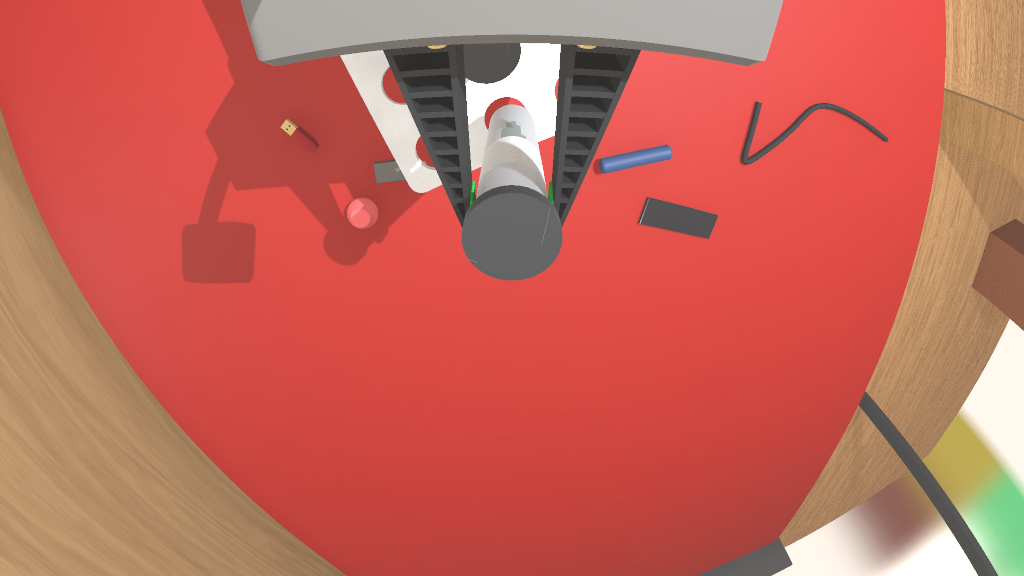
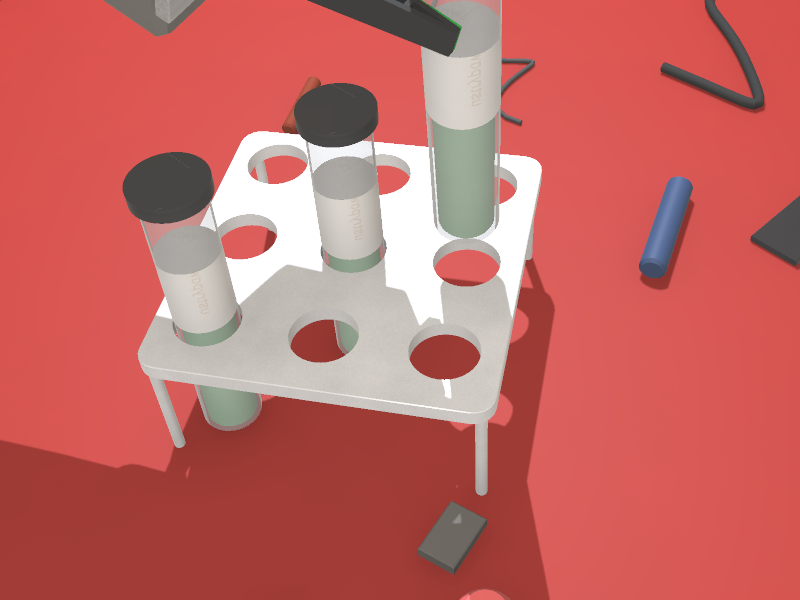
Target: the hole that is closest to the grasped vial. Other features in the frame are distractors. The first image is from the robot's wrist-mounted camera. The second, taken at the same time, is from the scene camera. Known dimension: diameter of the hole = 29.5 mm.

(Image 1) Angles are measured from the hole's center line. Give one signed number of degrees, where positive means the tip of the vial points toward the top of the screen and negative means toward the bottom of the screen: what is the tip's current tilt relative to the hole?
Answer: 5
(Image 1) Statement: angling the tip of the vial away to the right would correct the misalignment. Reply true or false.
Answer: false
